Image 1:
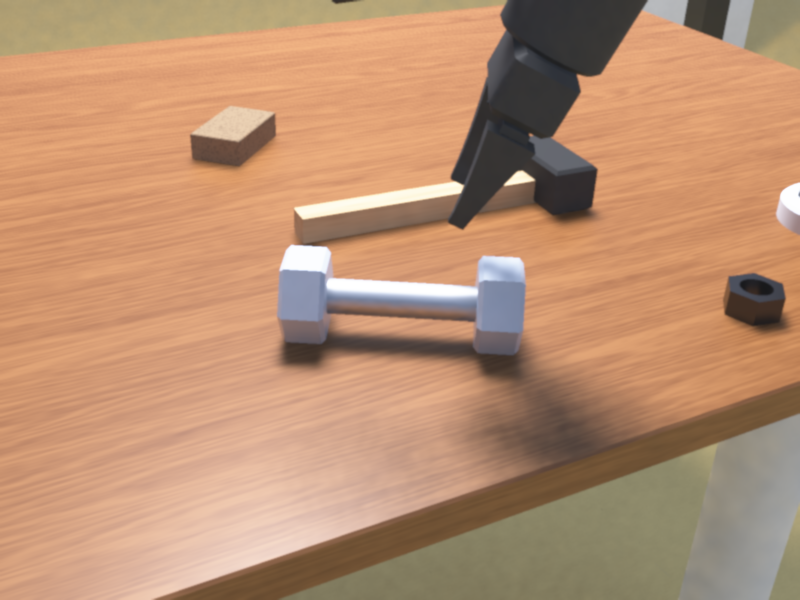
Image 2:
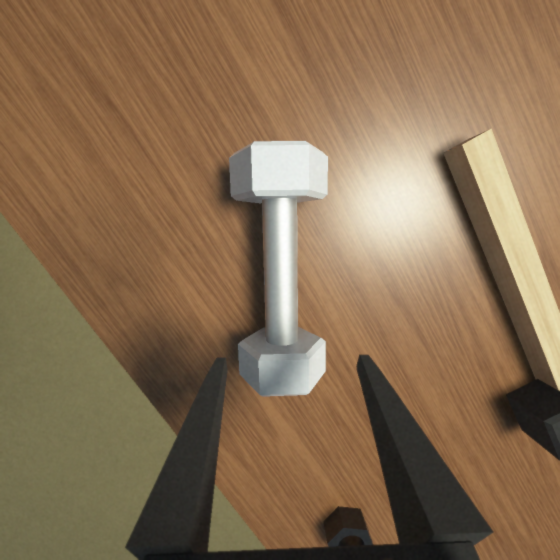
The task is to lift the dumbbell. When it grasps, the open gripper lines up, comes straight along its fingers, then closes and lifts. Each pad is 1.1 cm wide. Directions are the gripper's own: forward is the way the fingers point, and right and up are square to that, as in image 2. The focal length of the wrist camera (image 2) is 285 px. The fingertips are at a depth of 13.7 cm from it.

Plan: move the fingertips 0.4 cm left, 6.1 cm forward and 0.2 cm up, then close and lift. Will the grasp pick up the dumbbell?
No
